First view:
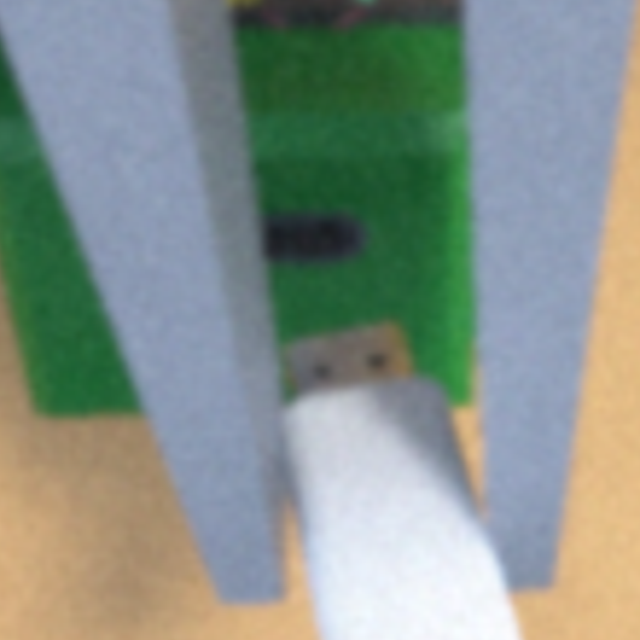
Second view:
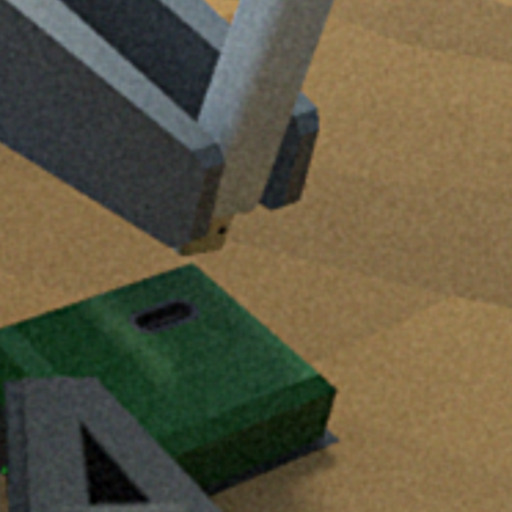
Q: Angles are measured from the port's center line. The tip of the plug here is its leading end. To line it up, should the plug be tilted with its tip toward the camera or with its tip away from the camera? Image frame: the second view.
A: Tilt it 9° with its tip away from the camera.
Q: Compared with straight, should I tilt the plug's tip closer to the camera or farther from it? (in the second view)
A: Farther from the camera.
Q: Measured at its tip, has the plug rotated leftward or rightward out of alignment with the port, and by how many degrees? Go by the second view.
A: Leftward, 6°
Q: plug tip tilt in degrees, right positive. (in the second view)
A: -6
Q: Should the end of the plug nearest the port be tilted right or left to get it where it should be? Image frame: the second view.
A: right
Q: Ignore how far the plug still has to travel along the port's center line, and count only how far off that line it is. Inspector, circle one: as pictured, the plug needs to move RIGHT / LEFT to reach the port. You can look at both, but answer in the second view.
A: Left
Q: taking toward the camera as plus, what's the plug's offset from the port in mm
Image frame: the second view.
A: -3 mm
